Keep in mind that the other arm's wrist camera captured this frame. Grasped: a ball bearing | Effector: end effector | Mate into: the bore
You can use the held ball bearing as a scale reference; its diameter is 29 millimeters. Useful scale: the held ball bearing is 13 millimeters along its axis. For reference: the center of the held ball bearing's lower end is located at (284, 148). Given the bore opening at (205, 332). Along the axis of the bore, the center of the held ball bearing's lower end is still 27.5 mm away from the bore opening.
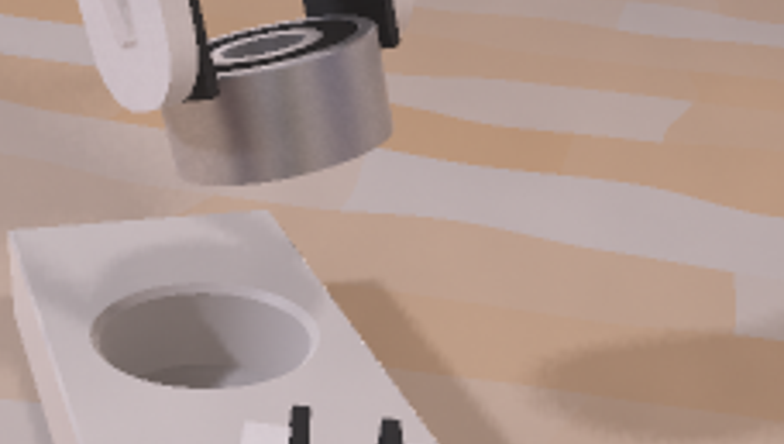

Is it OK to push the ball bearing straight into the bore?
No. Swing the ball bearing's top 14° to the right and 6° nearer to the camera, pivoting on its lower end. Shift the ball bearing 1.0 cm to the left and 0.1 cm further from the camera. Then guide it straight in.
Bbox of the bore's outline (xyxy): [98, 286, 310, 384]
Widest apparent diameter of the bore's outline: 212 px
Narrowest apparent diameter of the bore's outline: 97 px
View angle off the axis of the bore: 63°
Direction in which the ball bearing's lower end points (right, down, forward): [0.19, 0.87, 0.45]
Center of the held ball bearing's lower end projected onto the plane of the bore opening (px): (278, 335)
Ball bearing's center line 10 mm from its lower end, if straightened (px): (287, 72)
